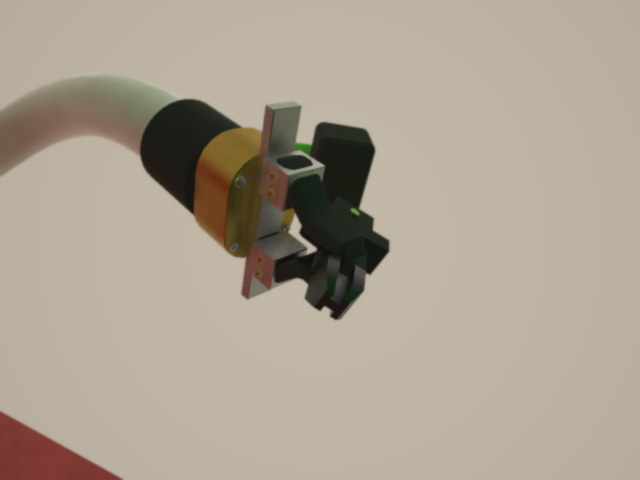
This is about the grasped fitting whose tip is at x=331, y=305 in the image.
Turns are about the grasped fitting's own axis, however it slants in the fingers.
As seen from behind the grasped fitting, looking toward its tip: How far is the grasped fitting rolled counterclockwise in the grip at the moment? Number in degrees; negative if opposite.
20

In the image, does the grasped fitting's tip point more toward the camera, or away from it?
Toward
